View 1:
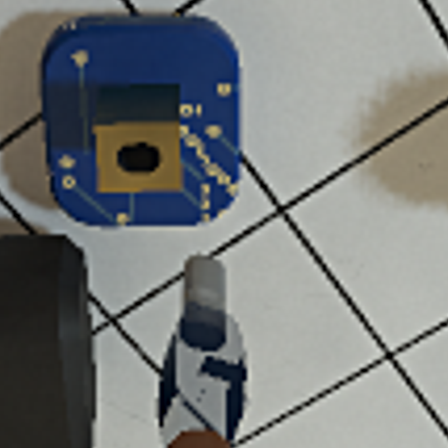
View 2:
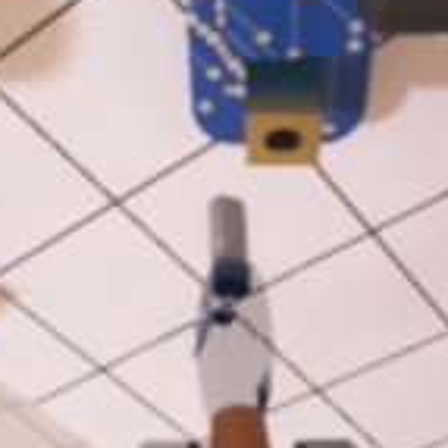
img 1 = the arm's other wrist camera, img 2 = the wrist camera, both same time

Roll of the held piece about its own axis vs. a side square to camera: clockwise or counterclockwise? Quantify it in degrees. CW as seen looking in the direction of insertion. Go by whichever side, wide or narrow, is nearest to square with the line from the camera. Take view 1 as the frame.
18 deg clockwise
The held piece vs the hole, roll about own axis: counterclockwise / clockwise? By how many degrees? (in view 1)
20 deg clockwise
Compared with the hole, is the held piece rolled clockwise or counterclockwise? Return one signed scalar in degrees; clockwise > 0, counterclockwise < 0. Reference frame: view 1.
20
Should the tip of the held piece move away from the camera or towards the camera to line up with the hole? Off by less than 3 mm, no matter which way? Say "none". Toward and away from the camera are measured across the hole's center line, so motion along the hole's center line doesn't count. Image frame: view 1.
towards
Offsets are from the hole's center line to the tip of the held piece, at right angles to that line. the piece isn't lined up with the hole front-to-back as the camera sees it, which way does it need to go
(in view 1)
forward, toward the camera
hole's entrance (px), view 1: [138, 158]
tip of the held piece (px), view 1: [205, 268]
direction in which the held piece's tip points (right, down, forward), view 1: [0.01, -0.66, 0.75]
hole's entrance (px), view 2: [283, 140]
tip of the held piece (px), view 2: [226, 205]
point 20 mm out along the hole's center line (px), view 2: [286, 242]
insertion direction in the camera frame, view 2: [0.00, -0.84, 0.54]
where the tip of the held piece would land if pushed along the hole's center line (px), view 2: [227, 110]
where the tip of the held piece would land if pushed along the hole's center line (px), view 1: [201, 195]
